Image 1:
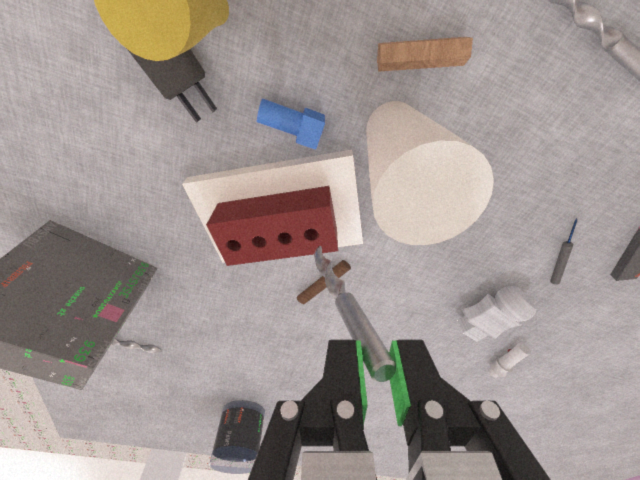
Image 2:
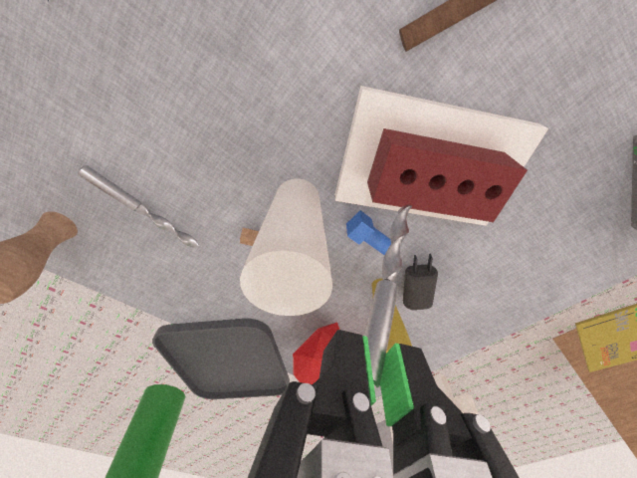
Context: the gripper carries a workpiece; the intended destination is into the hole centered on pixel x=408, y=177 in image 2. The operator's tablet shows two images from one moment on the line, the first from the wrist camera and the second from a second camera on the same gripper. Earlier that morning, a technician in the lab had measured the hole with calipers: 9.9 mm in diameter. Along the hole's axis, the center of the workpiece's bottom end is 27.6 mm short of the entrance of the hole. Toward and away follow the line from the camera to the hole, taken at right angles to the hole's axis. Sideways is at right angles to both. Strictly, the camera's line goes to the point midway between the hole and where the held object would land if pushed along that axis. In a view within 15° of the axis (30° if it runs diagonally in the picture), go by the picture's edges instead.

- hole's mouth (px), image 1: (311, 235)
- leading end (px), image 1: (317, 252)
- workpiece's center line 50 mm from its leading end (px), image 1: (343, 298)
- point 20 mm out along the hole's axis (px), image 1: (310, 254)
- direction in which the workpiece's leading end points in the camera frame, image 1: [-0.24, -0.39, 0.89]
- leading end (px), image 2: (404, 209)
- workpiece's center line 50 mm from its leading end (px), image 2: (388, 282)
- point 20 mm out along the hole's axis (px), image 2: (416, 193)
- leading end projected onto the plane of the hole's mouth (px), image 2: (394, 185)
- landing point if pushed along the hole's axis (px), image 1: (318, 226)

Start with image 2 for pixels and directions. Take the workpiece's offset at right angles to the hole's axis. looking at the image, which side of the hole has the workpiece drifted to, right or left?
left

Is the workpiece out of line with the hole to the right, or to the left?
left

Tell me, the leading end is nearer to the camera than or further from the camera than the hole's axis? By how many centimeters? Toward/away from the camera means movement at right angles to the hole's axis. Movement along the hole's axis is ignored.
further, 0.07 cm

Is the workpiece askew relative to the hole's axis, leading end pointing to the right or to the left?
right

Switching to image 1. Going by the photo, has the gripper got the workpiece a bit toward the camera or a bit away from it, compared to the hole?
A bit toward the camera, 7.6 mm.
